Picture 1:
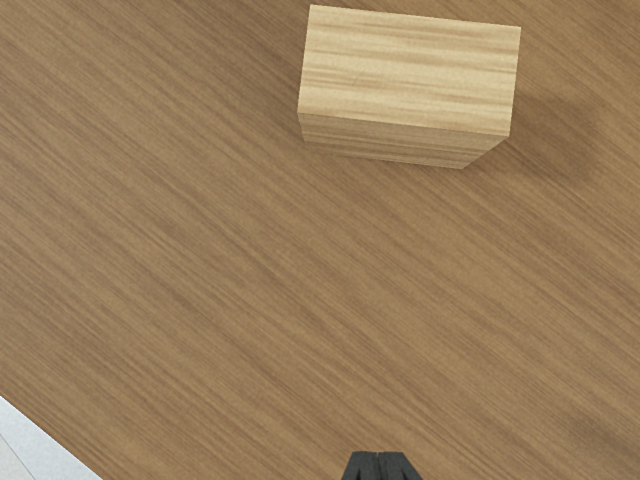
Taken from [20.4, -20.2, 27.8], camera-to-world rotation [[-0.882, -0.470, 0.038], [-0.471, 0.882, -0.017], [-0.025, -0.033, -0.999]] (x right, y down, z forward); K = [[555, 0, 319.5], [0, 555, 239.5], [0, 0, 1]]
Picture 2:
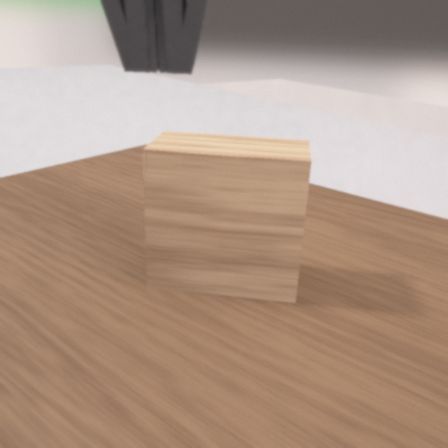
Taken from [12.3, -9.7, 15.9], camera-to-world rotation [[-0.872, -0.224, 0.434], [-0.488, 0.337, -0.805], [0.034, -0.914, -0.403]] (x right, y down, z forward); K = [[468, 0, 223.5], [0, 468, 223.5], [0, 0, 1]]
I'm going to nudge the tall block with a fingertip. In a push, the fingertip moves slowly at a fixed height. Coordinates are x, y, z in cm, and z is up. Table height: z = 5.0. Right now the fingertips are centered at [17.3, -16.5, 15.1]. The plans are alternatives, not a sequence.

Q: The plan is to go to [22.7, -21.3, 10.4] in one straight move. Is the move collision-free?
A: Yes

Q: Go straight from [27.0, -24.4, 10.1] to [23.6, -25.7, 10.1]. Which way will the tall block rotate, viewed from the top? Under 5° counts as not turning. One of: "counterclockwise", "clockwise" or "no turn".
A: no turn

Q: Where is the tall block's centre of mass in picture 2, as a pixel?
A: [227, 214]
